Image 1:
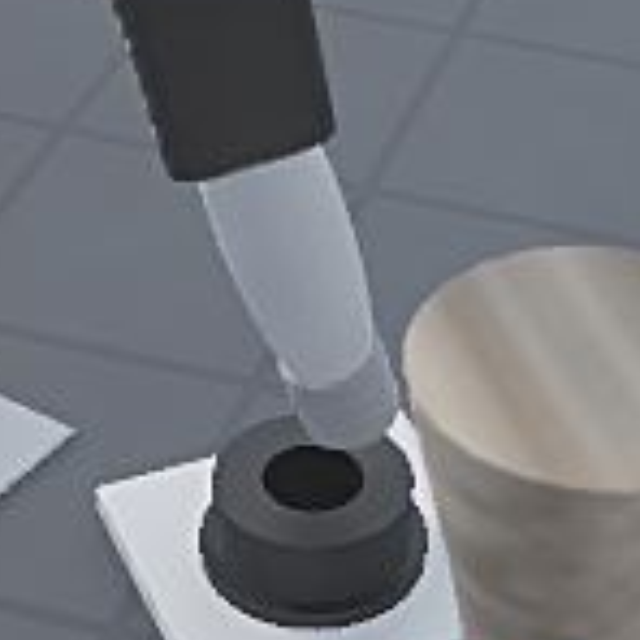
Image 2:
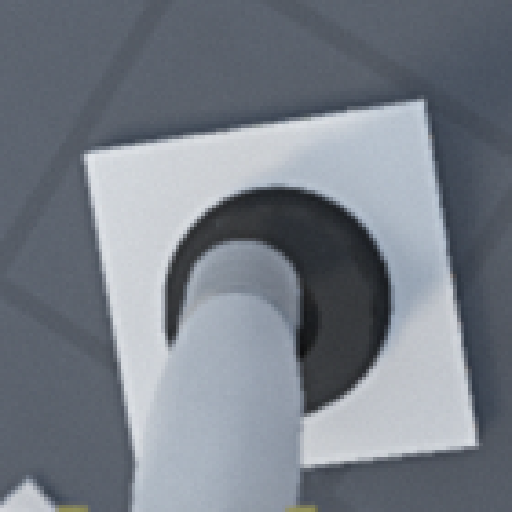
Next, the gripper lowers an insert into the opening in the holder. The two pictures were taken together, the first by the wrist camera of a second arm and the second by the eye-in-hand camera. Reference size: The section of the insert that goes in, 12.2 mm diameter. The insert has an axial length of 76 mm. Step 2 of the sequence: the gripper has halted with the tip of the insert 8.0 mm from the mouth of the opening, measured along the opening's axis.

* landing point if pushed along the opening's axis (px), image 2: (254, 274)
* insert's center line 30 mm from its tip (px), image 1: (283, 229)
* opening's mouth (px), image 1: (313, 477)
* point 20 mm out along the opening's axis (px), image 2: (240, 362)

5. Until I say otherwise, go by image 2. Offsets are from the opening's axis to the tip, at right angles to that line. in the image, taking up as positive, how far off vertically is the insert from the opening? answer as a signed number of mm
+5 mm
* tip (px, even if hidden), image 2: (244, 288)
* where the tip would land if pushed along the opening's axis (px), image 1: (351, 464)
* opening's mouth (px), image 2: (266, 319)

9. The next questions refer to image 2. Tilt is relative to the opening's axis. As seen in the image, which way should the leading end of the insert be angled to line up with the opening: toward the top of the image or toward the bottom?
bottom

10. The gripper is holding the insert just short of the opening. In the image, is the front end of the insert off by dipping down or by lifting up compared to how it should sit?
up

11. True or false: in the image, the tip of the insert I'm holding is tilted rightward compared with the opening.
False

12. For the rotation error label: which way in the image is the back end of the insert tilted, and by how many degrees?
Right, 4°
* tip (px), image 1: (352, 413)
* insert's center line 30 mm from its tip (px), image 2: (222, 445)
